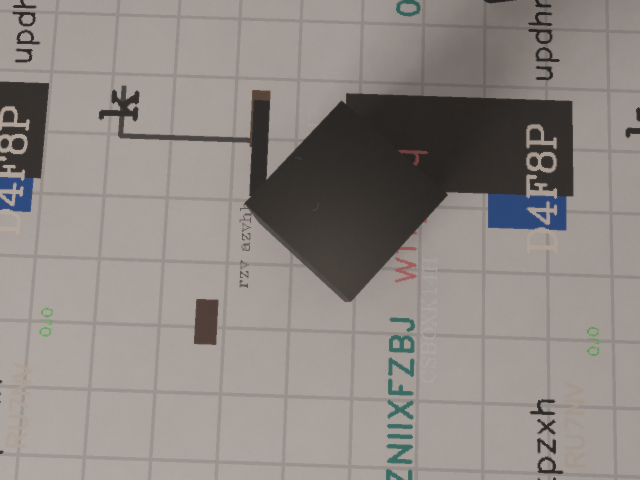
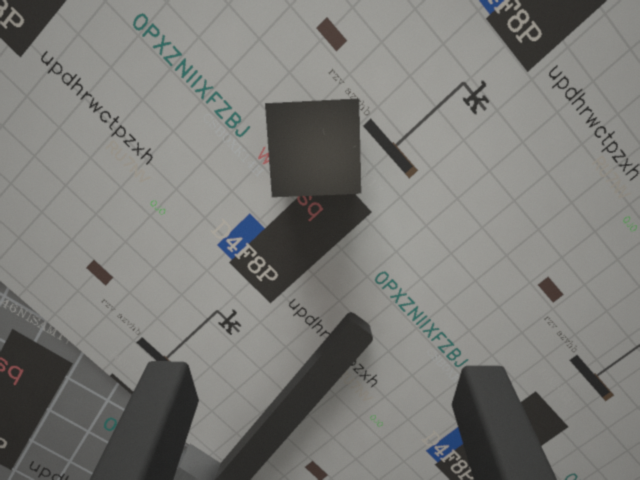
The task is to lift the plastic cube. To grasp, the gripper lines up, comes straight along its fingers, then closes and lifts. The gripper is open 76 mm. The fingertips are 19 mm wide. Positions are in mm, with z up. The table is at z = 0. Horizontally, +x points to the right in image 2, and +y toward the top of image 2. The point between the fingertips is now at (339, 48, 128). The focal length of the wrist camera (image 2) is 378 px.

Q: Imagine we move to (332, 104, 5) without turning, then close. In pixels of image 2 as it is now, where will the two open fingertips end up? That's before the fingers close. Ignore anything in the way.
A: (248, 171) and (380, 171)

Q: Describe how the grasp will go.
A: It's held firmly, and lifts cleanly.
